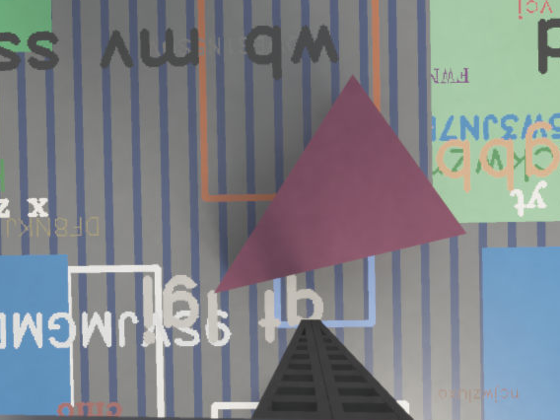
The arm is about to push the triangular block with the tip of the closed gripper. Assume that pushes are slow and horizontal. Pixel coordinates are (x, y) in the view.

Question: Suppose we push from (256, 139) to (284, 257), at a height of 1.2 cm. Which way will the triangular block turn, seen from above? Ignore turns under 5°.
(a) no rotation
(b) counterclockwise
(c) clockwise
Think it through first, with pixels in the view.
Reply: In the view, it goes mostly down.
The center of mass is at (337, 199).
The push's line passes left of the center of mass.
Pushing down, left of the center of mass, turns it counterclockwise.
Answer: b
